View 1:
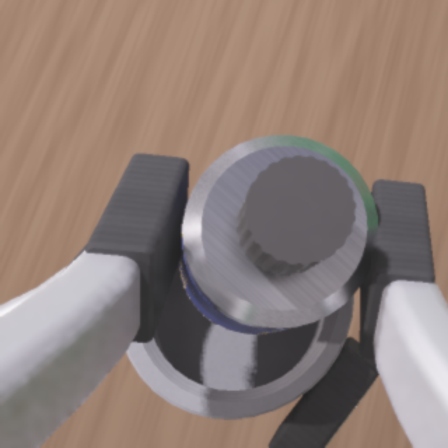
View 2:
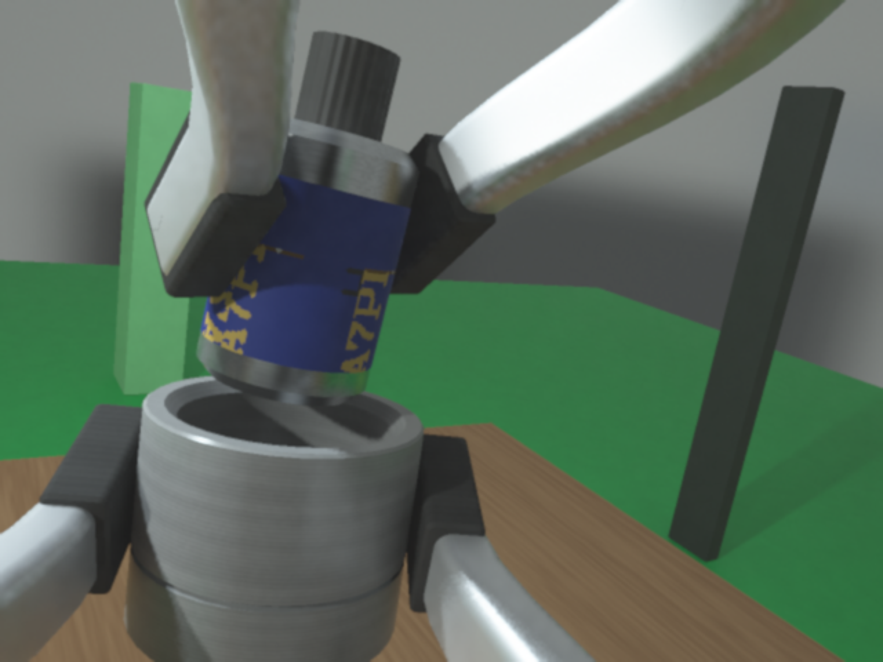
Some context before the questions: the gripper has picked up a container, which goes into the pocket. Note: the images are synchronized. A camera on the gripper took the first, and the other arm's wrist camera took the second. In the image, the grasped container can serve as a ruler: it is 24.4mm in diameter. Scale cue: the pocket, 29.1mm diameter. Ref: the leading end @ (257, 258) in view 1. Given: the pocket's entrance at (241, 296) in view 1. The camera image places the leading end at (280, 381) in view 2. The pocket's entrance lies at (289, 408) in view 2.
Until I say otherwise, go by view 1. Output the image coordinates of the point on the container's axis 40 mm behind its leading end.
(291, 220)

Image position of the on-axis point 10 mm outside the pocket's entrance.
(241, 287)

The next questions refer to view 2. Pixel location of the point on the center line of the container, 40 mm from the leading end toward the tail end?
(344, 104)

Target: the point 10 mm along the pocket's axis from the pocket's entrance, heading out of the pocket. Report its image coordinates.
(297, 337)

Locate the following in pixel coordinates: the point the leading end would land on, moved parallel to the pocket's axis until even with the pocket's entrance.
(278, 396)

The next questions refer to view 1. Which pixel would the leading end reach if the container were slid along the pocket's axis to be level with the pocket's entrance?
(256, 260)

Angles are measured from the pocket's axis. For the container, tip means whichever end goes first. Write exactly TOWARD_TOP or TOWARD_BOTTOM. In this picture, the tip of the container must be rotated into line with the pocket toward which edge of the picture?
TOWARD_BOTTOM

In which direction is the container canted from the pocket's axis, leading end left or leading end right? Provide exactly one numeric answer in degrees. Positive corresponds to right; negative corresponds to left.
-4.3

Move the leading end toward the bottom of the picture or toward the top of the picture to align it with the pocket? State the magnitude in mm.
Down, 6.0 mm

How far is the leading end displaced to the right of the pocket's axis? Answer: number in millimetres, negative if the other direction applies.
2.0

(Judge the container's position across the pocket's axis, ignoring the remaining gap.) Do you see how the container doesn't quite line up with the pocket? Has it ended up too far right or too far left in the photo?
It's ended up too far right.

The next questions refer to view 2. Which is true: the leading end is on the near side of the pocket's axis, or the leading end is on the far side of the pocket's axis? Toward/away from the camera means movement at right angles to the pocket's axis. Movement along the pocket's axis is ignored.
Far side

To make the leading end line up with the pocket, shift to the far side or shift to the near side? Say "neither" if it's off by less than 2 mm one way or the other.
Near side
